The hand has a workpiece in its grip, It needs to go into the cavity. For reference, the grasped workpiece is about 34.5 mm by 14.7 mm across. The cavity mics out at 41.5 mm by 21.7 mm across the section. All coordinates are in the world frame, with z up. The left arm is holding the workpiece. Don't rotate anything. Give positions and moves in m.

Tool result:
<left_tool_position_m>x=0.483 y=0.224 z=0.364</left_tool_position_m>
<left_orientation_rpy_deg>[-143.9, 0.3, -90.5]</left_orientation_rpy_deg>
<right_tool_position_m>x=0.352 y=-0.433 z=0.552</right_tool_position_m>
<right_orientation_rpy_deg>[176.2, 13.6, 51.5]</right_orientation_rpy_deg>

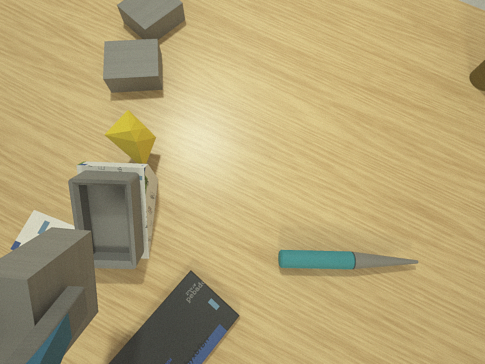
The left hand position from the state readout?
x=0.483 y=0.224 z=0.364
